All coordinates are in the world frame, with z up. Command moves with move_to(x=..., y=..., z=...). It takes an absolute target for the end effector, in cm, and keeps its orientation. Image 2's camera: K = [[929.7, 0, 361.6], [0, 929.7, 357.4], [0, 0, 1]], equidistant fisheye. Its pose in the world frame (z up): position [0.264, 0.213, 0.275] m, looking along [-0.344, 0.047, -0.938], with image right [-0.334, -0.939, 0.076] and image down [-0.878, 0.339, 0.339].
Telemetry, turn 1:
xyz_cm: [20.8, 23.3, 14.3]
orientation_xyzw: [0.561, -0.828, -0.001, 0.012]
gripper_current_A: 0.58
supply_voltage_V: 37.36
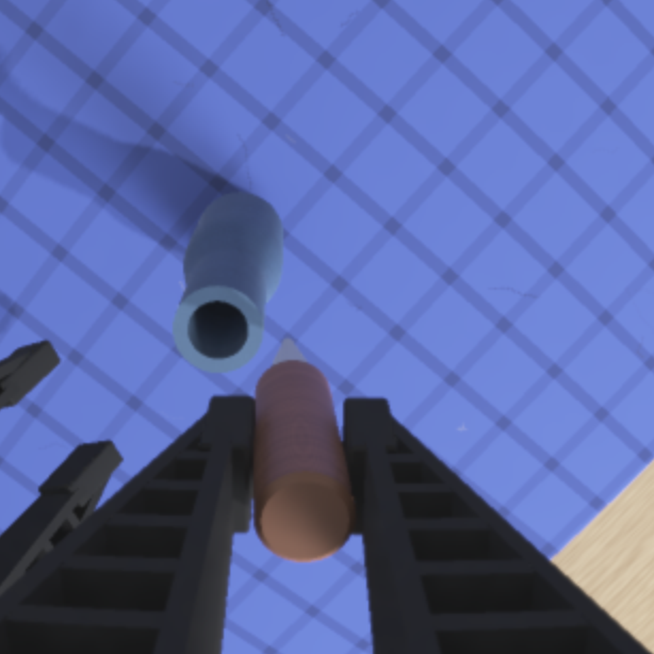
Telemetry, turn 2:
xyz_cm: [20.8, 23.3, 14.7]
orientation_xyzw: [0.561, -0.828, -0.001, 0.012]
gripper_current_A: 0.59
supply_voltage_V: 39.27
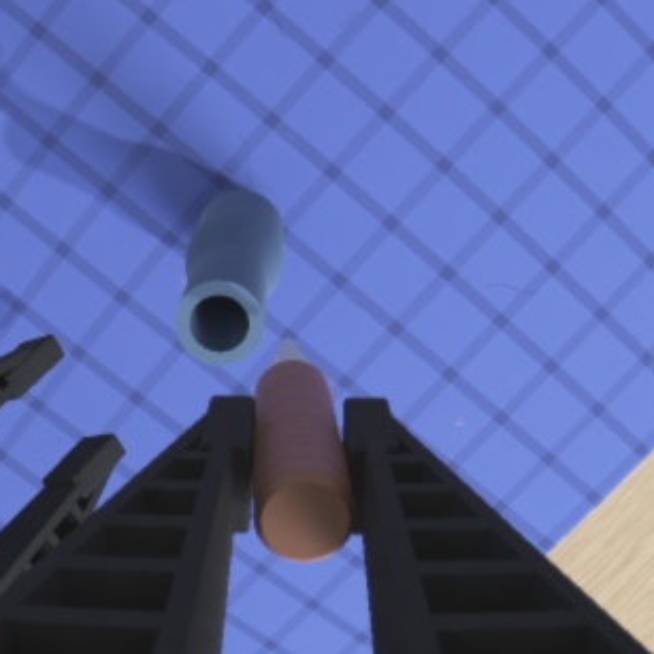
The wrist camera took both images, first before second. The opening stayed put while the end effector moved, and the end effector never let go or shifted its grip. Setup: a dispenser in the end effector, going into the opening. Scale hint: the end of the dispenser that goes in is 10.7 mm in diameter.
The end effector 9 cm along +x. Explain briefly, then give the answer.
Now at [20.8, 23.3, 14.7]
Move by [9.0, 0.0, 0.0]
x: 20.8 + 9.0 = 29.8
y: 23.3 + 0.0 = 23.3
z: 14.7 + 0.0 = 14.7
Final answer: move_to(x=29.8, y=23.3, z=14.7)
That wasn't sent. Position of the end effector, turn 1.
[20.8, 23.3, 14.3]
